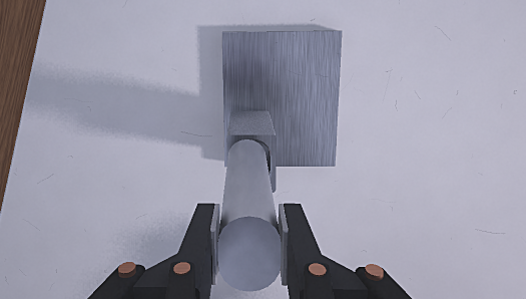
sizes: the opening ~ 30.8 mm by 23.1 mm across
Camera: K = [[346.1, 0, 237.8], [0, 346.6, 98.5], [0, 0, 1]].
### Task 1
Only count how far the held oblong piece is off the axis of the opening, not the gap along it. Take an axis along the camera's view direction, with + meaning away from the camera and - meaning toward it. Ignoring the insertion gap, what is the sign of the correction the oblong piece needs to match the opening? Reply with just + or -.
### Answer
+
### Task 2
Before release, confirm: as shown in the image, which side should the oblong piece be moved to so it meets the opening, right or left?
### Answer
Right
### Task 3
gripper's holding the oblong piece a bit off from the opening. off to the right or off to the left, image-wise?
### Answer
to the left
